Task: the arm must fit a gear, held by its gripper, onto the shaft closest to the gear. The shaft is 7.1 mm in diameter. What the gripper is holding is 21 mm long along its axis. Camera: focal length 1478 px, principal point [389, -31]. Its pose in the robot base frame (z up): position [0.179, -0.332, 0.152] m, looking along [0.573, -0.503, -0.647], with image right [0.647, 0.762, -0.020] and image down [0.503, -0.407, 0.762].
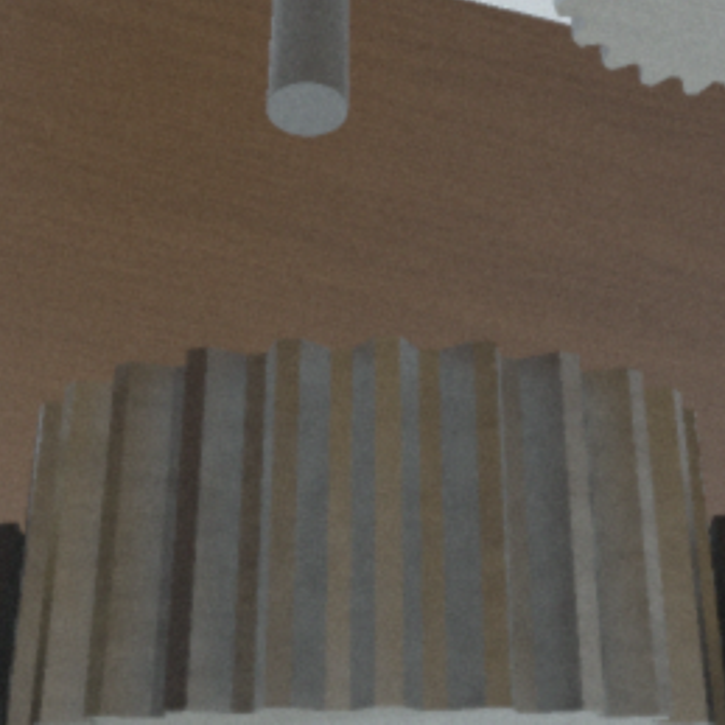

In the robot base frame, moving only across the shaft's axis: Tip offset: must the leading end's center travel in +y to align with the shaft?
No
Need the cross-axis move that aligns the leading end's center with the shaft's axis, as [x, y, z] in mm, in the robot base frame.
[-6.7, -1.0, -0.3]
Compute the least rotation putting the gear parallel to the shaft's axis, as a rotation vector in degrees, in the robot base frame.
[-10, -11, 0]
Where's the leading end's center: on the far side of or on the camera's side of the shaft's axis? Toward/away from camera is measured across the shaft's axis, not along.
Far side
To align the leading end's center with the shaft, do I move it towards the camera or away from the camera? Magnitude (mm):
4.3 mm towards
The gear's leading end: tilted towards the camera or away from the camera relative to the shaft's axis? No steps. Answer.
Towards
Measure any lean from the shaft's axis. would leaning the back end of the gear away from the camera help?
no
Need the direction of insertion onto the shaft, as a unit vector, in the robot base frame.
[0.05, -0.09, -0.99]
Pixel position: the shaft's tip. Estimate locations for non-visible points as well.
[307, 109]
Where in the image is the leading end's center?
[367, 434]
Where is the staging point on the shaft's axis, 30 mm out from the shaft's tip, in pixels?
[297, 420]
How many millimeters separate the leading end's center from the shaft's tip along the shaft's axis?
28.8 mm
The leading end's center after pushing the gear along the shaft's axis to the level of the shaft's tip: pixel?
[365, 141]
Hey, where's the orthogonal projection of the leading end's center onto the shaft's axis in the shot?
[298, 405]
